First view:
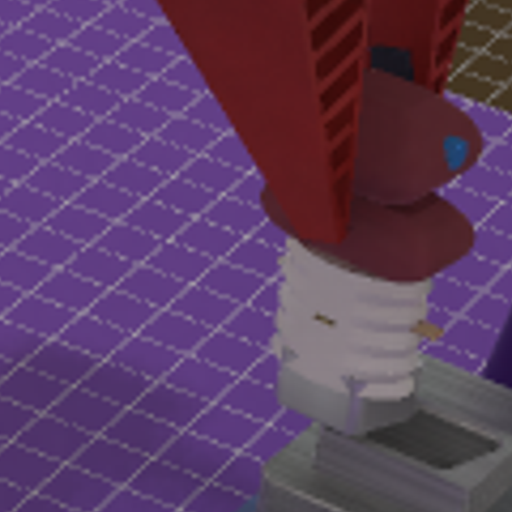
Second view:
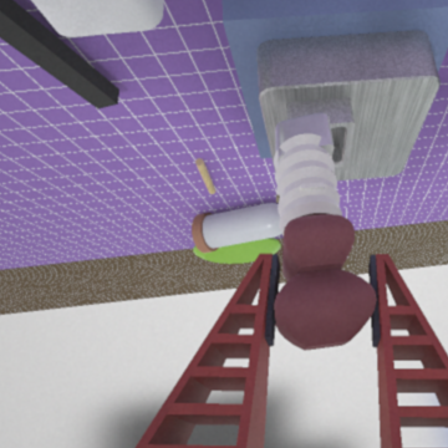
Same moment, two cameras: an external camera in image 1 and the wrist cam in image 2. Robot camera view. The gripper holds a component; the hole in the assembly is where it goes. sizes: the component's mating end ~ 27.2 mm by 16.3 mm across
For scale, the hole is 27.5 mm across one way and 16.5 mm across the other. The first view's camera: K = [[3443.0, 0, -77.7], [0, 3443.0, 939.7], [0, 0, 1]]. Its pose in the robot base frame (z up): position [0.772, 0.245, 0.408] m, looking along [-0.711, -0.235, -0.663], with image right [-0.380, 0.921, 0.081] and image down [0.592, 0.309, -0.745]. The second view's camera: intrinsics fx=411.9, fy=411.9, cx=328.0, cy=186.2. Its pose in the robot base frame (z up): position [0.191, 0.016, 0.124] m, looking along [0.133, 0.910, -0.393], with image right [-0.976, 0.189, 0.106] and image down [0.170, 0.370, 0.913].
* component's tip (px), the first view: (334, 404)
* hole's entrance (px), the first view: (421, 432)
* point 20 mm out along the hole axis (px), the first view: (440, 342)
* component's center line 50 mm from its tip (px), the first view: (376, 165)
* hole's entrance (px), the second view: (321, 148)
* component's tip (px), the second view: (300, 136)
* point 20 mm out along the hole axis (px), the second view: (327, 199)
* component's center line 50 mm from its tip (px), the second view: (319, 289)
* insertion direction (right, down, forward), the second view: [-0.11, -0.91, 0.39]
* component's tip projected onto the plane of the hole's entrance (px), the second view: (299, 128)
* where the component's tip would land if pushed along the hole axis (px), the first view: (332, 418)
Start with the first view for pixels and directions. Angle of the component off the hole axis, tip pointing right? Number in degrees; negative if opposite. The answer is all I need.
0.8
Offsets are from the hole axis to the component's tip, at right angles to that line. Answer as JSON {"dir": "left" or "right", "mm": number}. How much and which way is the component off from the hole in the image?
{"dir": "left", "mm": 17.1}
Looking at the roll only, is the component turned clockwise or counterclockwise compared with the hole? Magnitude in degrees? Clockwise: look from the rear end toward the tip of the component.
clockwise, 5.2 degrees
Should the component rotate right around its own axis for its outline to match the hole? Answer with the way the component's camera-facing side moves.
yes
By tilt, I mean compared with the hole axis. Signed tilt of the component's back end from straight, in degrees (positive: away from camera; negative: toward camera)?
+2.0°
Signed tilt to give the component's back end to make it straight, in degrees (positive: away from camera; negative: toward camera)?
-2.0°
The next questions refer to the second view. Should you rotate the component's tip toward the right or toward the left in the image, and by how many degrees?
Toward the right, 1.6°
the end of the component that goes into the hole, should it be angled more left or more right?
right
